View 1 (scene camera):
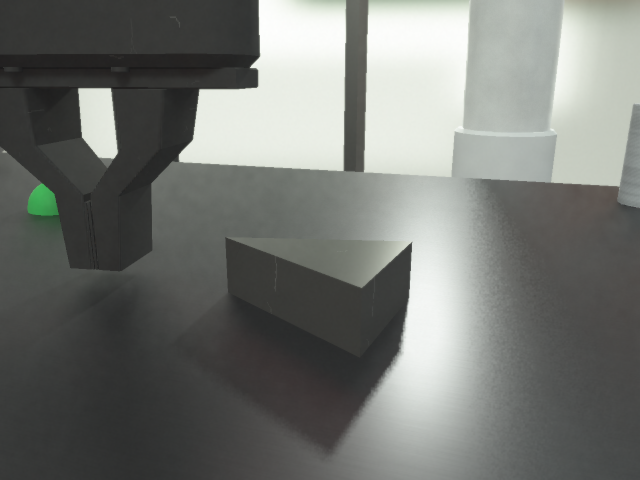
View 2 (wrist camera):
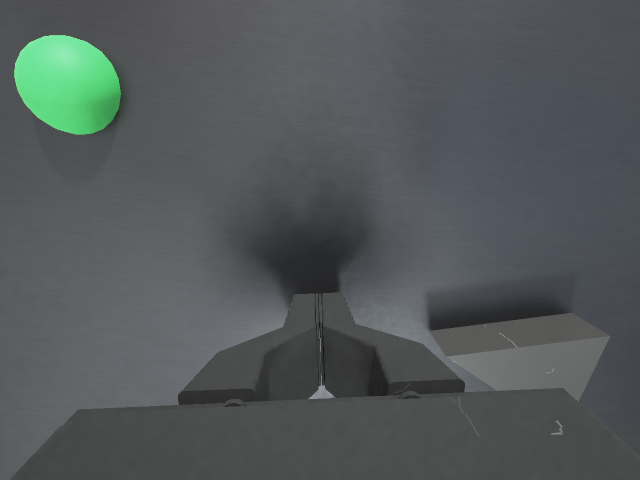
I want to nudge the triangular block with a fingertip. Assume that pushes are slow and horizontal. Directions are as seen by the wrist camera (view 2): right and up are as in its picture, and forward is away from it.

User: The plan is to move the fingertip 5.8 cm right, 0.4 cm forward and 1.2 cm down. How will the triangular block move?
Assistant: It slides along with almost no turn.

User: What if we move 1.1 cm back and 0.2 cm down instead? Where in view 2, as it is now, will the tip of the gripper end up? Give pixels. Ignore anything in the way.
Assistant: (319, 333)
